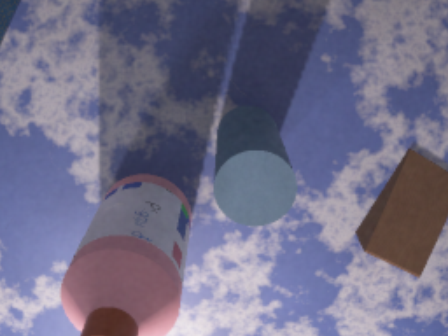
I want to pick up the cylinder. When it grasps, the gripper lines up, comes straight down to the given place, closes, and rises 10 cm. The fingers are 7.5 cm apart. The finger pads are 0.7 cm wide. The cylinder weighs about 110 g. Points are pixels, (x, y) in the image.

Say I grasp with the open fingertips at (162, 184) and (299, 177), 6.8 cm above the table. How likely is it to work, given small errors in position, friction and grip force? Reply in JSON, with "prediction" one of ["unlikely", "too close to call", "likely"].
{"prediction": "too close to call"}
